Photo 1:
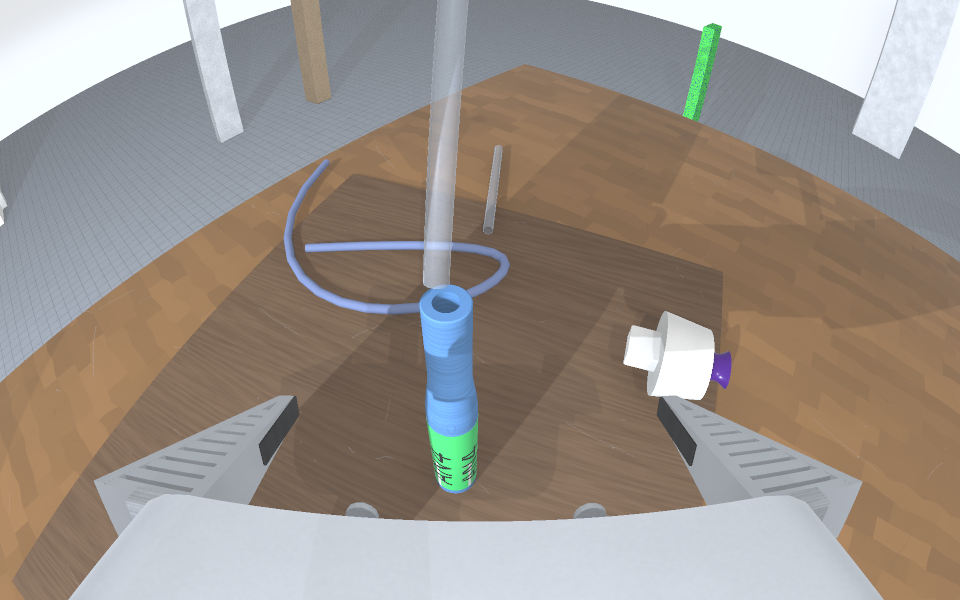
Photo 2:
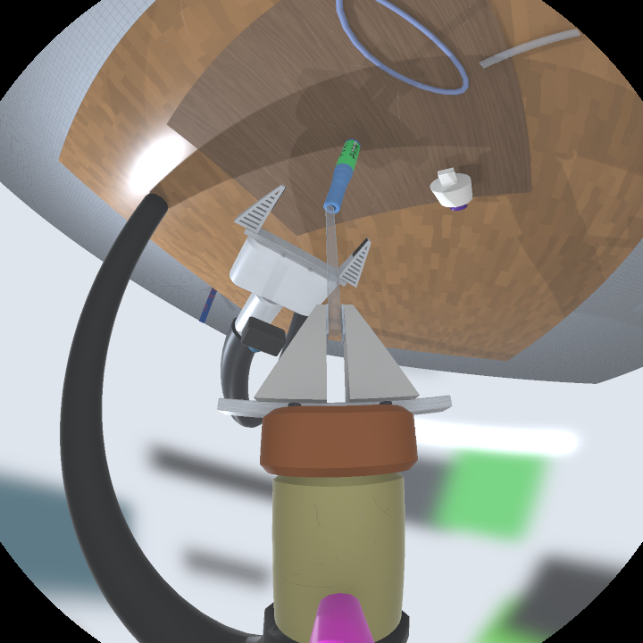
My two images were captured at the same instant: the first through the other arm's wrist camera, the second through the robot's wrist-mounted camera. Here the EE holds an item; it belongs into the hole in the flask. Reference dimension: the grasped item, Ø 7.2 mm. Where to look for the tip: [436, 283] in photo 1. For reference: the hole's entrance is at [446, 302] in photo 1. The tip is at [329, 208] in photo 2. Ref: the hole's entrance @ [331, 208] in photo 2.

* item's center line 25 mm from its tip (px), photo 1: [440, 193]
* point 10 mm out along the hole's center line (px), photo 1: [444, 276]
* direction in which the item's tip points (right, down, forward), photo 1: [-0.08, 0.89, 0.45]
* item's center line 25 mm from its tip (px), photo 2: [330, 224]
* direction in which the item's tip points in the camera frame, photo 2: [0.00, -0.84, 0.55]
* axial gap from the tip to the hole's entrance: 0.0047 m
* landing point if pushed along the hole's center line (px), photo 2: [330, 205]
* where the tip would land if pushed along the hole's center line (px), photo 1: [436, 295]
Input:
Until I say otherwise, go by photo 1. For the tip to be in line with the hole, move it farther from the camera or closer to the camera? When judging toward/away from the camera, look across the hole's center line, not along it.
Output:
closer
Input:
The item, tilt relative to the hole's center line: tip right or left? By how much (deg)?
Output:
5° left
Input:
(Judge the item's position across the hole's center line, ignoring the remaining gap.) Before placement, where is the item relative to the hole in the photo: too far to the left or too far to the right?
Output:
It's too far to the left.
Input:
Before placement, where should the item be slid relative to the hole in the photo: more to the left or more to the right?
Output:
It should be slid more to the right.
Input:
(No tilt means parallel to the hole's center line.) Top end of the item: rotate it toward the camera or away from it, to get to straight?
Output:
Toward
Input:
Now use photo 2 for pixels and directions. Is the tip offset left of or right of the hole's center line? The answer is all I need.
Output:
left
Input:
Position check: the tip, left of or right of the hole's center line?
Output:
left
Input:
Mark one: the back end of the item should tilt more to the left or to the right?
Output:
left
